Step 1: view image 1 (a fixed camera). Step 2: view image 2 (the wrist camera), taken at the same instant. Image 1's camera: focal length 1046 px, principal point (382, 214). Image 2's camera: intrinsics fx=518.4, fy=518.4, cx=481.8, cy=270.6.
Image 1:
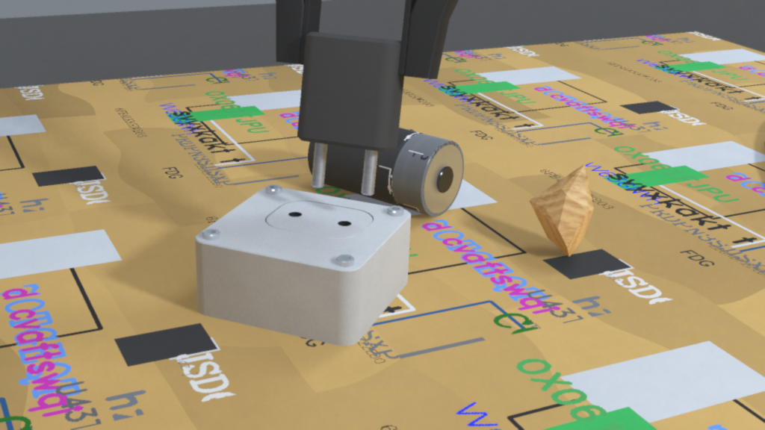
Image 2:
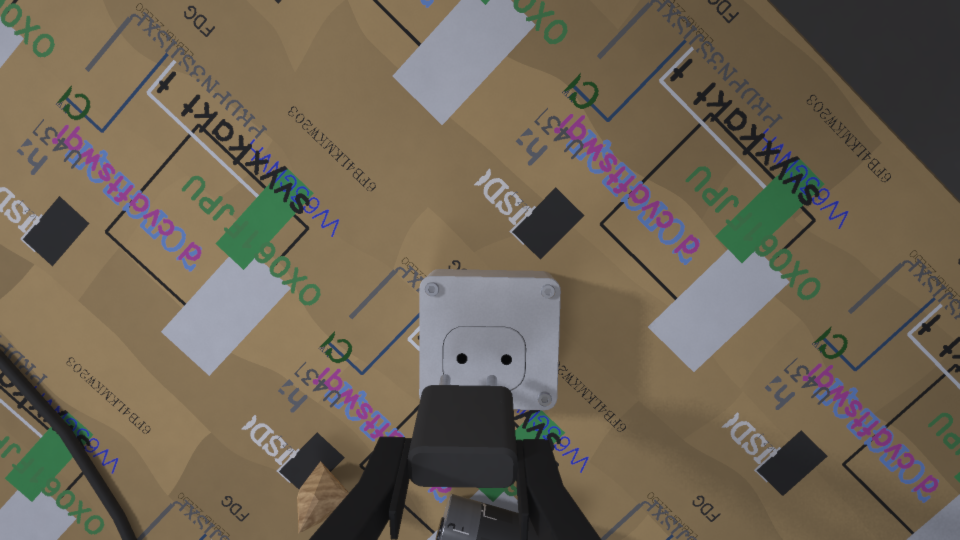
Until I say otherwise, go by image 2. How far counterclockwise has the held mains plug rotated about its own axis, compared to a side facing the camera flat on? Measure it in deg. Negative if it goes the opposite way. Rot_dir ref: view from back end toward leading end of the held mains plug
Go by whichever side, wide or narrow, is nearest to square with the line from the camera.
+3

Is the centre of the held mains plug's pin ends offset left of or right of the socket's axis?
left

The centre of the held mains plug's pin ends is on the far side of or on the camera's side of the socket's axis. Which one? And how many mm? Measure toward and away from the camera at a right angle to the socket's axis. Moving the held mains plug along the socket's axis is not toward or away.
far side, 6.1 mm

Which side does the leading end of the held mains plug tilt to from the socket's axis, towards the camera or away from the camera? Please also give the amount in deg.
towards, 13°

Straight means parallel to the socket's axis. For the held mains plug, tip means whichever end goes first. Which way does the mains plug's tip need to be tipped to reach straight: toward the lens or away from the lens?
Away from the lens, by 13°.

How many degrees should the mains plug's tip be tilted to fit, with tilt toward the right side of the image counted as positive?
3°

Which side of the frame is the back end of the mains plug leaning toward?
Right
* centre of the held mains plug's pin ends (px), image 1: (342, 190)
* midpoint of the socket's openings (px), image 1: (319, 218)
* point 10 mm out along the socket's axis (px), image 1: (320, 192)
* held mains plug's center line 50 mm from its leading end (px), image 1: (356, 47)
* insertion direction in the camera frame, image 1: [-0.04, 0.92, 0.38]
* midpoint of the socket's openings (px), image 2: (484, 359)
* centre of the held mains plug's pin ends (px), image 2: (468, 378)
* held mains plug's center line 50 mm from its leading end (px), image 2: (462, 462)
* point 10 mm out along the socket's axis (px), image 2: (483, 366)
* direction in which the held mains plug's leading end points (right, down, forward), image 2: [0.01, -0.34, 0.94]
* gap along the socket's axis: 9.8 mm
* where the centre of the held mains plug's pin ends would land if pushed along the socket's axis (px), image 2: (469, 371)
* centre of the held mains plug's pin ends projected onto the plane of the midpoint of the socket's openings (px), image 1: (341, 216)
